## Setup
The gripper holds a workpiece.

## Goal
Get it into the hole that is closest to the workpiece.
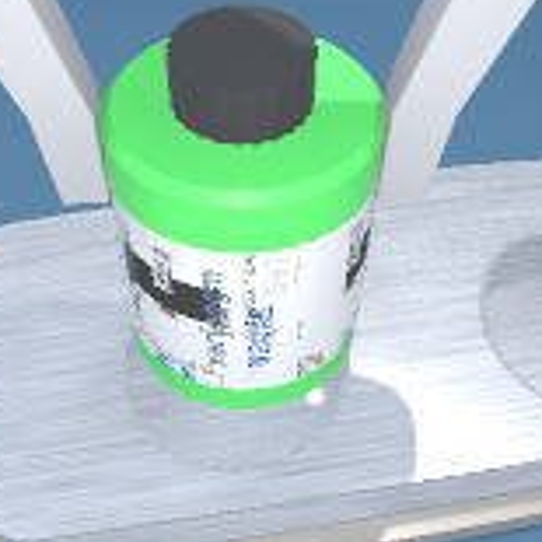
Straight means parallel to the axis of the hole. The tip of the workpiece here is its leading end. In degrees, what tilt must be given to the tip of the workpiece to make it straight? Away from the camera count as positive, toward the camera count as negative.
+7.2°
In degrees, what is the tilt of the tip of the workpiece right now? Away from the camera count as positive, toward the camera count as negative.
-7.2°
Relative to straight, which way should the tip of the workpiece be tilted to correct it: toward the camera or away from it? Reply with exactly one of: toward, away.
away
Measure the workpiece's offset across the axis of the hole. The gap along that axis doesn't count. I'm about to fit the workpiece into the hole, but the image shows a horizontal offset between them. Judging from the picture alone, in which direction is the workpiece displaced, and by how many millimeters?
Right, 2.6 mm.
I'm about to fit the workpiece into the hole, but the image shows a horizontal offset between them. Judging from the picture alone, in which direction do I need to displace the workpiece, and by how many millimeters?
Left, 2.6 mm.
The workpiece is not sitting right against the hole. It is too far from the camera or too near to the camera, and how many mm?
Too near to the camera, by 1.7 mm.
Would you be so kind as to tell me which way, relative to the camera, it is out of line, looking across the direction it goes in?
Toward the camera
